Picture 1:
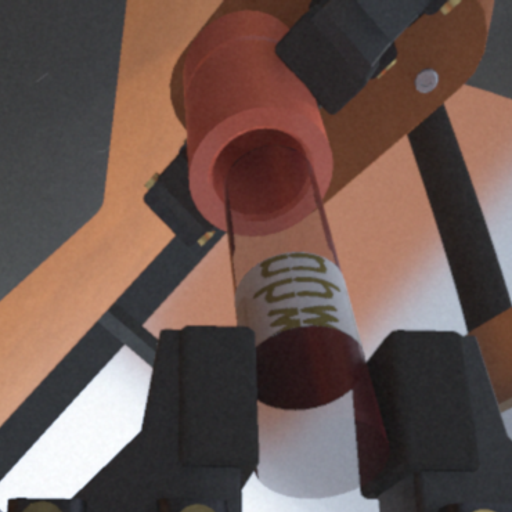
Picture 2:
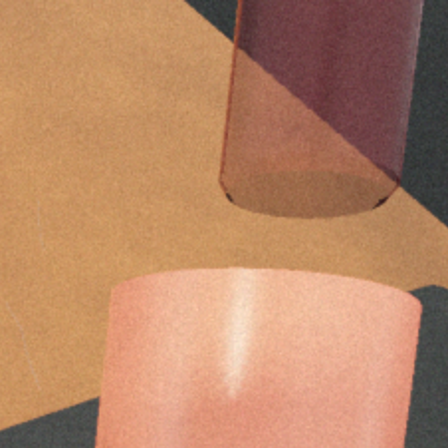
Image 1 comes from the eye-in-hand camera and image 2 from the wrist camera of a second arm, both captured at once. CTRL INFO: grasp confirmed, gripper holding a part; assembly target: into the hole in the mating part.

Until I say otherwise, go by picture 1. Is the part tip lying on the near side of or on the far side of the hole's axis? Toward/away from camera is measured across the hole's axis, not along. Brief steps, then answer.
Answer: Picture 1: tip at [268, 184], hole at [260, 176]
Picture 2: tip at [305, 196], hole at [260, 304]
Let g be the gap along the axis, d the offset away from picture 1's camera, and s the offset to the right in picture 1
s ≈ 1.0 mm
In picture 1 it looks 1.5 mm out along the axis: 0.53 g + 0.85 d - 0.01 s = 1.5
In picture 2 it looks 8.8 mm out along the axis: 0.98 g + 0.18 d + 0.08 s = 8.8
Solving: g = 9.7 mm, d = -4.3 mm
So: near side
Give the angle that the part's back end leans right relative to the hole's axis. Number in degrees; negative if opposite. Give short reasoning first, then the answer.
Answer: Tip at [268, 184]
50 mm back along its center line: [313, 426]
If it were straight, that would be at [313, 426]
The difference has a component of 0.0 px right
At about 9.04 px/mm, that's 0.0 / 9.04 = 0.0 mm
Its back end leans asin(0.0 / 50) = 0° that way
So: 0
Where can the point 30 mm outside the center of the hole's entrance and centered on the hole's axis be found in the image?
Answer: [280, 288]
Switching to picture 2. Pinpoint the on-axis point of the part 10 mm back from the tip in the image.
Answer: [320, 71]
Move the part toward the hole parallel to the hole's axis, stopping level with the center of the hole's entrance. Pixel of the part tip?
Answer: [291, 314]
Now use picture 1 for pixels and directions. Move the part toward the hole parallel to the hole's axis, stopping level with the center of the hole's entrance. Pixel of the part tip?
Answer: [262, 153]
